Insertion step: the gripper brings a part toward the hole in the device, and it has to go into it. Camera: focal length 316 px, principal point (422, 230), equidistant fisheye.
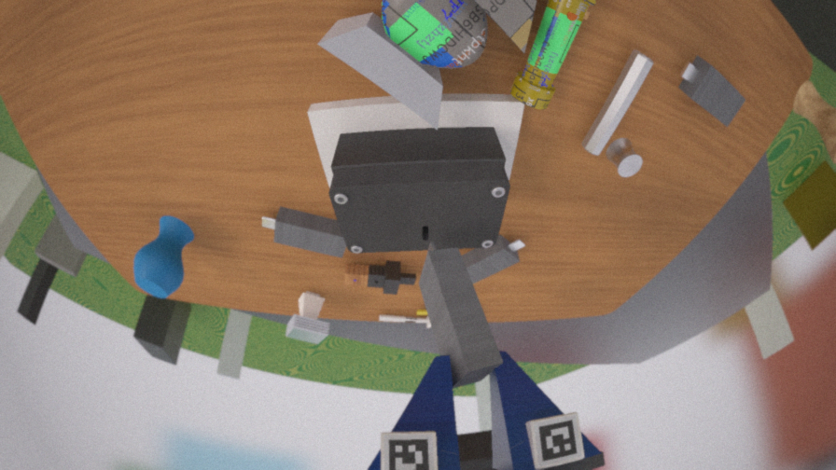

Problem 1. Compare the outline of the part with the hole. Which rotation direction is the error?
Clockwise
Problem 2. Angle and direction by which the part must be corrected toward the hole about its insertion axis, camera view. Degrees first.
11° counterclockwise
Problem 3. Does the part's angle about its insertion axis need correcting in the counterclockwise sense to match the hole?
Yes.
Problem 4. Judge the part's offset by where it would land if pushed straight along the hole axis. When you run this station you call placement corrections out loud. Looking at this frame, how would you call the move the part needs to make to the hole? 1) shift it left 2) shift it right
1
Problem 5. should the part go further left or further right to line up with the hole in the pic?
further left
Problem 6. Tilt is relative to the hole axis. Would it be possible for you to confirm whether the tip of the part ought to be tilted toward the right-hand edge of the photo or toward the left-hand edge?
It ought to be tilted toward the right-hand edge.
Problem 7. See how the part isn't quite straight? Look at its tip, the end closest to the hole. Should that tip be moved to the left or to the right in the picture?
Right
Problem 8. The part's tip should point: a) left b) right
b
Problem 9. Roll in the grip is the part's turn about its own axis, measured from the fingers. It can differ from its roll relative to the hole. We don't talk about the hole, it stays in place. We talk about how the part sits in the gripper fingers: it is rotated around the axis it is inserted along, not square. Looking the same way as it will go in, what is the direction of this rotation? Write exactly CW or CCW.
CW
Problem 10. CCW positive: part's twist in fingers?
-11°
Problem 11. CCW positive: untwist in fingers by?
+11°
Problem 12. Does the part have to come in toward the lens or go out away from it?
in
